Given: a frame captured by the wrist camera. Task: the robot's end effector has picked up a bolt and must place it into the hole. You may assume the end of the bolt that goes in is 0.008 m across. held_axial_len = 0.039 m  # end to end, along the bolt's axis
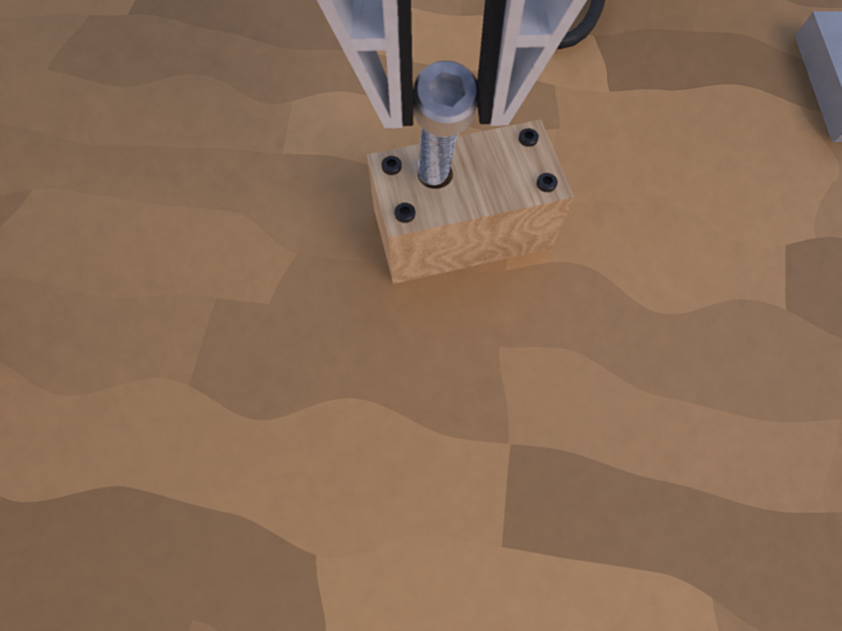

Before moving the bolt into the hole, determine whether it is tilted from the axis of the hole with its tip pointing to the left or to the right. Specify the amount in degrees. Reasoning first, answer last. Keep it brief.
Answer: Tip at [433, 171]
30 mm back along its center line: [442, 114]
If it were straight, that would be at [436, 79]
The difference has a component of 7.7 px to the right
At about 4.93 px/mm, that's 7.7 / 4.93 = 1.6 mm
Its top leans asin(1.6 / 30) = 3° that way, so its tip points to the left
Answer: 3° left
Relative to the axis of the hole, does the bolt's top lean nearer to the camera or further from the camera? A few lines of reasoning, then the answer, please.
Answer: If it were straight, the bolt would be seen about 37° from end-on
It's seen about 22° from end-on
Its top leans 37 - 22 = 15° nearer to the camera, so its tip points further from the camera
Answer: nearer
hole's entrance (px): [435, 174]
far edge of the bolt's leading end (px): [433, 156]
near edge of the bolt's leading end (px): [432, 185]
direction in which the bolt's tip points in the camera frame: [-0.04, 0.12, 0.99]
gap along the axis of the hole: 1.1 mm
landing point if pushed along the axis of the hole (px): [433, 173]
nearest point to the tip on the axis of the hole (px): [435, 171]
